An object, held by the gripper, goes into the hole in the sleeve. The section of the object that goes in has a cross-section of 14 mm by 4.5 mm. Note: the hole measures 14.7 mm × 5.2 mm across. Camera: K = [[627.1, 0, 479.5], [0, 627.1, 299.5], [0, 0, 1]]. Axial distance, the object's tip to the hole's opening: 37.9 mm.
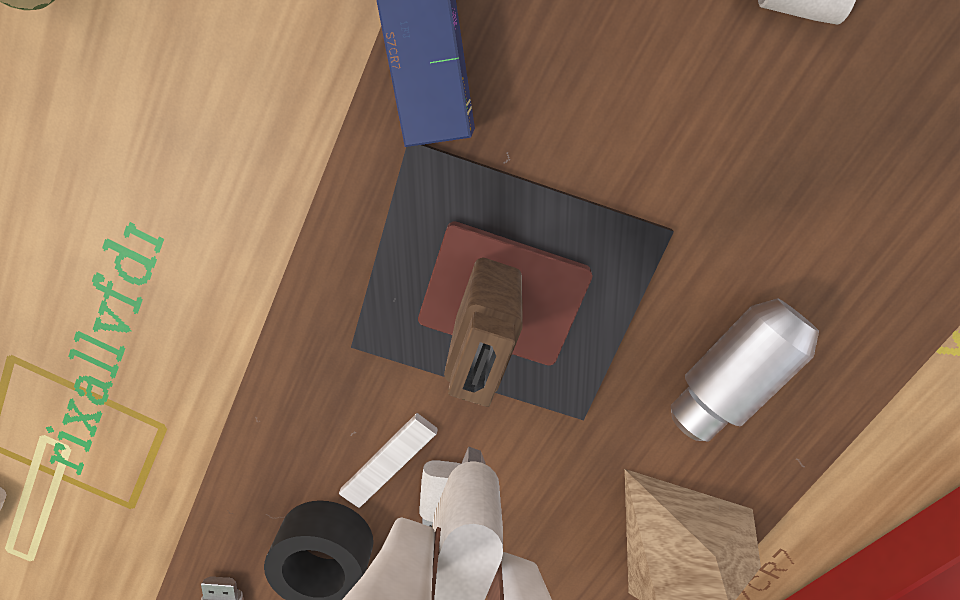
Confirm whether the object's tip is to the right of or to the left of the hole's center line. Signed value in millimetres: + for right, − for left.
0
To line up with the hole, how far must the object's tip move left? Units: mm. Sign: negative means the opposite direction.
0
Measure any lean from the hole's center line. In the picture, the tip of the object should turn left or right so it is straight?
right
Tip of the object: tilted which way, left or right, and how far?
2° to the left
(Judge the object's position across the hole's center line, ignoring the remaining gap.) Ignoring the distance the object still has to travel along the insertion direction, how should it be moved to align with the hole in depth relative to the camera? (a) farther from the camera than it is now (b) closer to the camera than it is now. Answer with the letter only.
b
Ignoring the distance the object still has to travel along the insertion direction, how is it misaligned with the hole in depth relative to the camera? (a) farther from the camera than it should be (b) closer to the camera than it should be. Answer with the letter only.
a
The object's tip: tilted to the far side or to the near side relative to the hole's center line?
far side
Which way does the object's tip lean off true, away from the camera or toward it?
Away
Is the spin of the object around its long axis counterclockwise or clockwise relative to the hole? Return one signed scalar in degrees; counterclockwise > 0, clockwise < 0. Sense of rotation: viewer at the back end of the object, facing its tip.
-2
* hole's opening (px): [480, 369]
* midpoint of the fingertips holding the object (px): [463, 549]
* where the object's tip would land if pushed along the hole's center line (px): [477, 383]
